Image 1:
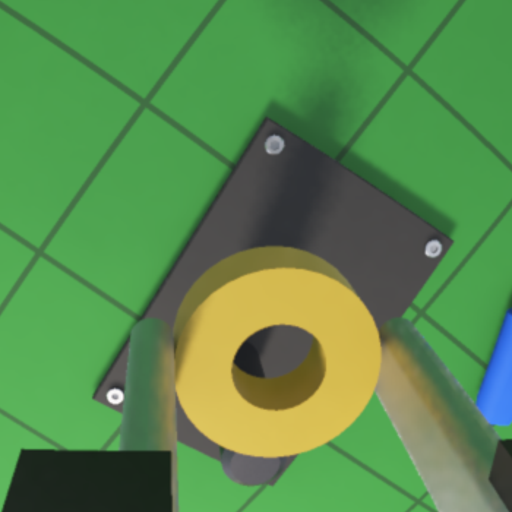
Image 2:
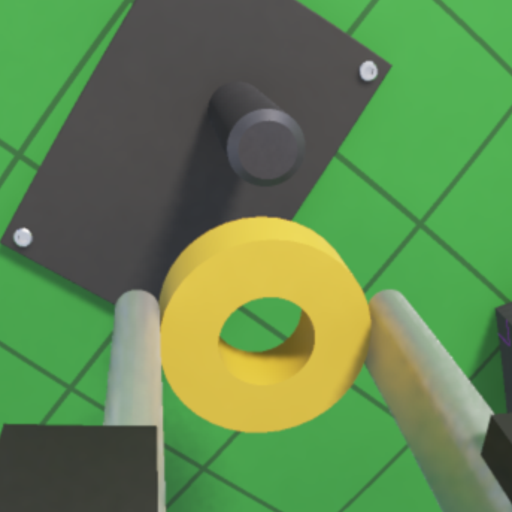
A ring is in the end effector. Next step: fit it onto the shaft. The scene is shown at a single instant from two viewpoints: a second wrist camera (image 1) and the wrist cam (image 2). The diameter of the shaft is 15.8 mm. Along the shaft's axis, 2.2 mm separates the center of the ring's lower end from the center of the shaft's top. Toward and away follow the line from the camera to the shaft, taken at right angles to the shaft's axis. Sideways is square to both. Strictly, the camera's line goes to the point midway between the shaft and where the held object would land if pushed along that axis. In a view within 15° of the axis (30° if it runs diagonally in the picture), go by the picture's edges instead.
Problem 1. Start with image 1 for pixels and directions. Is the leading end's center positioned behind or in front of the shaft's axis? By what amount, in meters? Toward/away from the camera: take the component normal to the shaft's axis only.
in front, 0.0319 m
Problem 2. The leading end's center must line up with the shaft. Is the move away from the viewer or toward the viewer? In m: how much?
away, 0.0319 m
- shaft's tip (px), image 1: (255, 464)
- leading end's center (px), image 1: (269, 338)
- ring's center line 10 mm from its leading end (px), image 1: (276, 359)
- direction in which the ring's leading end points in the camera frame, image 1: [0.00, -0.36, 0.93]
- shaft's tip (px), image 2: (268, 150)
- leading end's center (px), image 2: (257, 311)
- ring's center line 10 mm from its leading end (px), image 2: (264, 332)
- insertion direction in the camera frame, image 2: [0.01, -0.36, 0.93]
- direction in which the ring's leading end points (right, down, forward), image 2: [0.00, -0.36, 0.93]
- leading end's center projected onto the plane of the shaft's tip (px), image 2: (255, 307)
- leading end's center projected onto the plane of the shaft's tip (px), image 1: (268, 334)
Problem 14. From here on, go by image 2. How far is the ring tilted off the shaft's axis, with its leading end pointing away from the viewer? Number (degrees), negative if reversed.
-0.3
